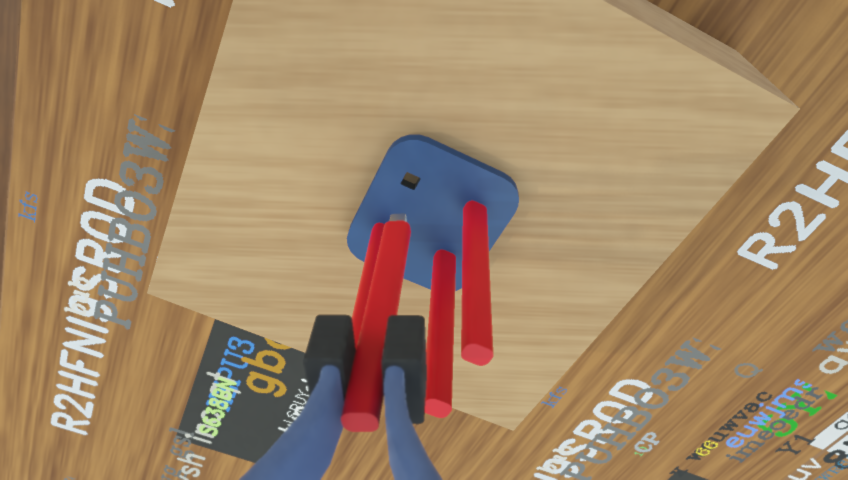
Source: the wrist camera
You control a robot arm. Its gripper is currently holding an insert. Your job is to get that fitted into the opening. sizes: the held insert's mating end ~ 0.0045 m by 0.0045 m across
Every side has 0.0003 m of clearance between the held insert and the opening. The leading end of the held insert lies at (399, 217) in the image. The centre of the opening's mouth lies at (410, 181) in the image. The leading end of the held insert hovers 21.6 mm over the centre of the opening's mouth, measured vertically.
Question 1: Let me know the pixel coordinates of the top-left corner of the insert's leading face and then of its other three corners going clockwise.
(393, 213), (404, 213), (405, 221), (395, 222)

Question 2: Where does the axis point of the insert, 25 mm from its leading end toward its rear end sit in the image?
(389, 271)

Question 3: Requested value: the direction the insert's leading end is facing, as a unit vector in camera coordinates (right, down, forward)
[0.08, -0.60, 0.80]

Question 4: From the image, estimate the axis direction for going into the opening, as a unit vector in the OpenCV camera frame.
[0.06, -0.56, 0.82]

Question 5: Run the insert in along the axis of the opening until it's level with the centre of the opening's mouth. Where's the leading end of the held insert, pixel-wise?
(405, 181)

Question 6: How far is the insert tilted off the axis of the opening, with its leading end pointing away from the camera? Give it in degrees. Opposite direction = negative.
-3

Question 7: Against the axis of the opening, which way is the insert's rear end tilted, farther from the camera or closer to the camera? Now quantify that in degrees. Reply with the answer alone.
3° farther

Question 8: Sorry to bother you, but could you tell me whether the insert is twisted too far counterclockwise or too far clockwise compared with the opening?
Counterclockwise

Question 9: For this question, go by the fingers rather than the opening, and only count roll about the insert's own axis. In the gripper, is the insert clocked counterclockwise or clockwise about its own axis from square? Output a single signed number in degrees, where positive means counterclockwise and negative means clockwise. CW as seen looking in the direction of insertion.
+5

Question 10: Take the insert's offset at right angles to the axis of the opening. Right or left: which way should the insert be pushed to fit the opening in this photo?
It should be pushed to the right.

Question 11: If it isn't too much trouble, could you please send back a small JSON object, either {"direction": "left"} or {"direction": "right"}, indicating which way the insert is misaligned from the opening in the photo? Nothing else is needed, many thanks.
{"direction": "left"}

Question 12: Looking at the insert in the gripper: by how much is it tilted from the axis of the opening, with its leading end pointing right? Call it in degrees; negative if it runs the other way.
+1

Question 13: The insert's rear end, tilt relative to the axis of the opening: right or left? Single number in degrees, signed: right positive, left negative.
-1
